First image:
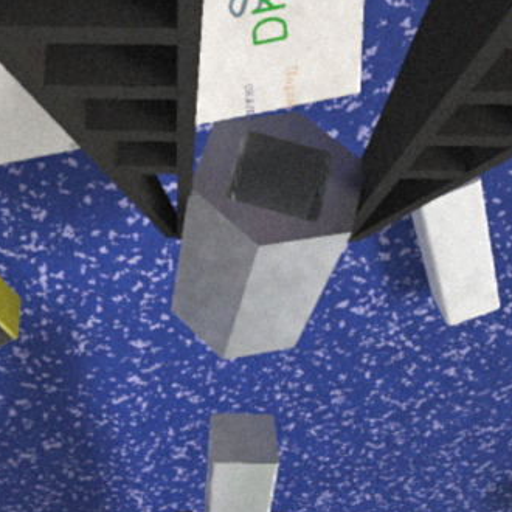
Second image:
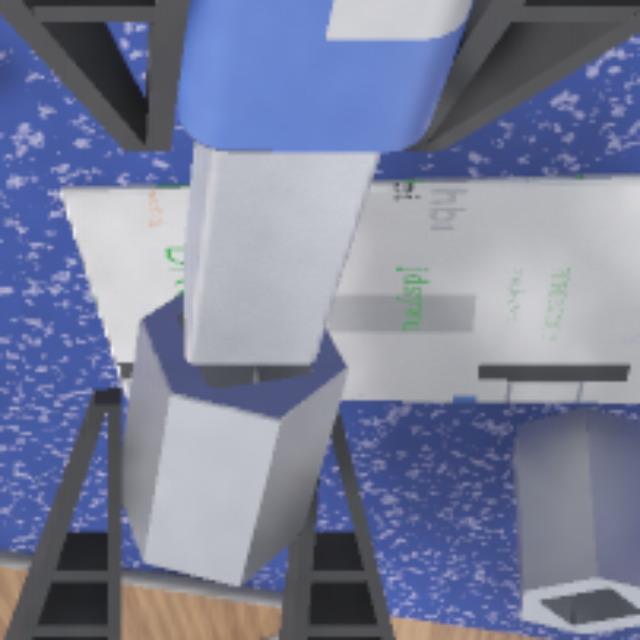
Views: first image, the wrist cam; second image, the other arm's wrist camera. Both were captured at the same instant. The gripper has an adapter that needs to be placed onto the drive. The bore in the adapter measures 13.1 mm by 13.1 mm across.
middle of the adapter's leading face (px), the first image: [240, 300]
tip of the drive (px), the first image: [243, 437]
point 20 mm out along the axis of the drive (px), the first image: [253, 363]
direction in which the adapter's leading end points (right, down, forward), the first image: [-0.07, 0.46, 0.88]
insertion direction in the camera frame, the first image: [0.00, 0.74, 0.68]
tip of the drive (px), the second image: [248, 305]
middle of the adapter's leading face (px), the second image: [243, 343]
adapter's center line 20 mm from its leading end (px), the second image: [220, 452]
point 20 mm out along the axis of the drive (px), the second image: [232, 387]
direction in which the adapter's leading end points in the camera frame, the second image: [0.08, -0.69, -0.72]
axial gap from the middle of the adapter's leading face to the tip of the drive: 27 mm
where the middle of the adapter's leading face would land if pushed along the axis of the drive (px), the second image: [267, 227]
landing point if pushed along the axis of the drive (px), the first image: [230, 404]
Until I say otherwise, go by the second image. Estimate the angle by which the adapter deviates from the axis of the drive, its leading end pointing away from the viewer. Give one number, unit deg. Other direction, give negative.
20
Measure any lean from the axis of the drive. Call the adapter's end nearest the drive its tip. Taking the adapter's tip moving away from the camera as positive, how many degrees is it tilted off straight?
20°
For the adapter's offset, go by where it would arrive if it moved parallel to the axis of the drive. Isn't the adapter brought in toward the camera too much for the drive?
No
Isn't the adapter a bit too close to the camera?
No
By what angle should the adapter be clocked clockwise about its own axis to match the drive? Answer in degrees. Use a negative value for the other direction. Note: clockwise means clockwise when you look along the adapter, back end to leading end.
-15
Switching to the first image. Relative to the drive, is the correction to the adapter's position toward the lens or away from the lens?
Toward the lens
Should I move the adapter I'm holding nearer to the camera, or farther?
I should move it nearer.
